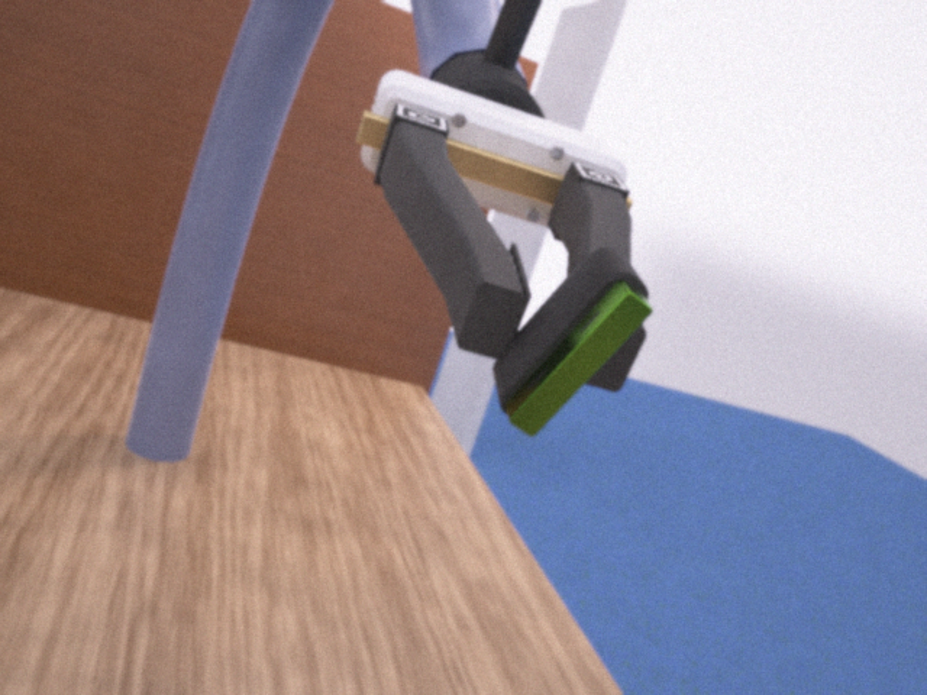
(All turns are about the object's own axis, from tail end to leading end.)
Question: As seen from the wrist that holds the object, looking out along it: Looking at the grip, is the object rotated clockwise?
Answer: No
